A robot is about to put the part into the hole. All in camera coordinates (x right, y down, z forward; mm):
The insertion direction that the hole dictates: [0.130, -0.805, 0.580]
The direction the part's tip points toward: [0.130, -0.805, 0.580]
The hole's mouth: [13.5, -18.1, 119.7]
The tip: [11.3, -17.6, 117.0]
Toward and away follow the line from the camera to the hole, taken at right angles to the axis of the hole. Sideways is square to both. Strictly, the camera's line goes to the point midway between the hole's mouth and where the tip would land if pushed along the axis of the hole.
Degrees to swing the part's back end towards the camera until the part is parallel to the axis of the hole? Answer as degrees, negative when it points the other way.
0
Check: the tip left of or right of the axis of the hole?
Left
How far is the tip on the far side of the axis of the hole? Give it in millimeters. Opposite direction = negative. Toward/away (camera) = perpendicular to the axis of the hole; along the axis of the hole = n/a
-2
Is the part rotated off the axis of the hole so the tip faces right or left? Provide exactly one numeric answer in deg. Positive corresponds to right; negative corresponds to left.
0
